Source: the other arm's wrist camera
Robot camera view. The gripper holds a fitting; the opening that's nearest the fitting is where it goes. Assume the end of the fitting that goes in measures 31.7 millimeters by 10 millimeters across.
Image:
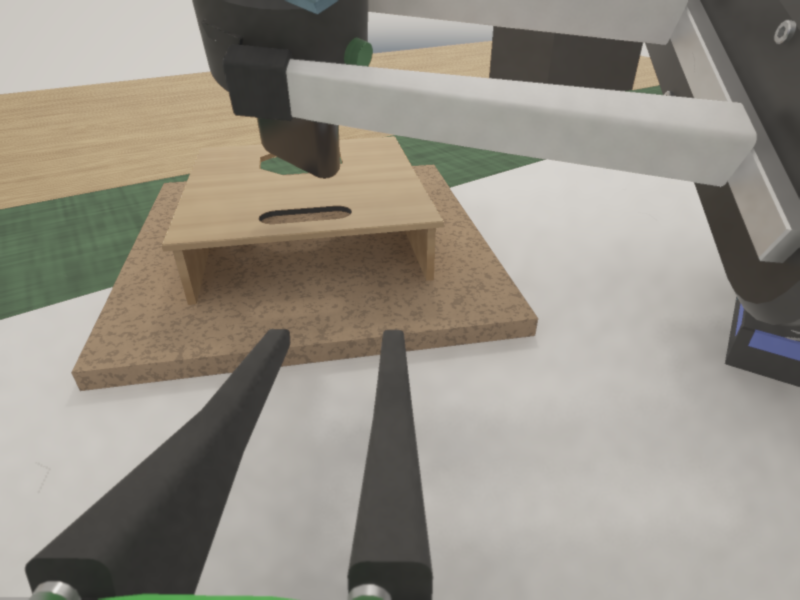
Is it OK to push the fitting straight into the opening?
Not yet. Swing the fitting's tail end 21.7° away from the viewer, pivoting on its tip. Turn it 42.1° anticlockwise, as seen from its tail end. Move the fitting 3.6 mm toward the viewer. Then slide it straight in.
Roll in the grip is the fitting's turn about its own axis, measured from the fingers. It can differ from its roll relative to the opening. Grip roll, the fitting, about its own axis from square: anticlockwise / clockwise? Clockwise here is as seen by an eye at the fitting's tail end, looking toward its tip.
Clockwise
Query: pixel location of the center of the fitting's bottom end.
(300, 157)
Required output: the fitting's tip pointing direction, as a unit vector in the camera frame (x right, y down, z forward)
[-0.07, 0.56, 0.83]
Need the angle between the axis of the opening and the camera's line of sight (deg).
65.7
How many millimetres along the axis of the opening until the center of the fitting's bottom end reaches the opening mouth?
20.0 mm
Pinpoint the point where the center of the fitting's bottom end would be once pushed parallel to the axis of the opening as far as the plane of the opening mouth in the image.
(306, 210)
